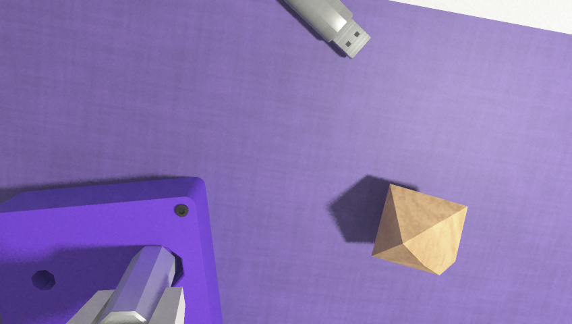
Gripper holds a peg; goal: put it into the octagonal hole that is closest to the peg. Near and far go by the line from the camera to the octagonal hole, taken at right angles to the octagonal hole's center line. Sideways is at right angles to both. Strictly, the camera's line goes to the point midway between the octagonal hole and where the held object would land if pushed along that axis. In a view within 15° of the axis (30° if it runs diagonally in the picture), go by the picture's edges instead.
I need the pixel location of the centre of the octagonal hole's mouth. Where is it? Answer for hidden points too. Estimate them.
[160, 269]

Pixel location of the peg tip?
[154, 264]

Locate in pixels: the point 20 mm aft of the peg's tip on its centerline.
[143, 291]

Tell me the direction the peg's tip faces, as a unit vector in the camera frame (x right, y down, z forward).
[-0.11, -0.24, 0.96]

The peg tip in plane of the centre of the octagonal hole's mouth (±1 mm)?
Yes

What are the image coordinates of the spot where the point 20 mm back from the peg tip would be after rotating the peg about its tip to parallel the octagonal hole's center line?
[140, 291]

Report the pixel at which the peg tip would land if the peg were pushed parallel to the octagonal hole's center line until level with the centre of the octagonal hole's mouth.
[154, 263]

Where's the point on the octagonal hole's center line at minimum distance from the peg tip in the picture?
[160, 269]

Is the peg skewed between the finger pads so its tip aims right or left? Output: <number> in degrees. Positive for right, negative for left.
-4

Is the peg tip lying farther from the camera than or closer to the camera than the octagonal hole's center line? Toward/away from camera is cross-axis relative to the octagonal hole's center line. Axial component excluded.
Closer

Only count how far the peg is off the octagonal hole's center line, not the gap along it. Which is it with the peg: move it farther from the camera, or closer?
Move it farther from the camera, 1.4 mm.

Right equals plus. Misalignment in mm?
-3.0 mm

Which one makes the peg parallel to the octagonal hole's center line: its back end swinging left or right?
Left

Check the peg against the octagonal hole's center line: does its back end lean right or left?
Right
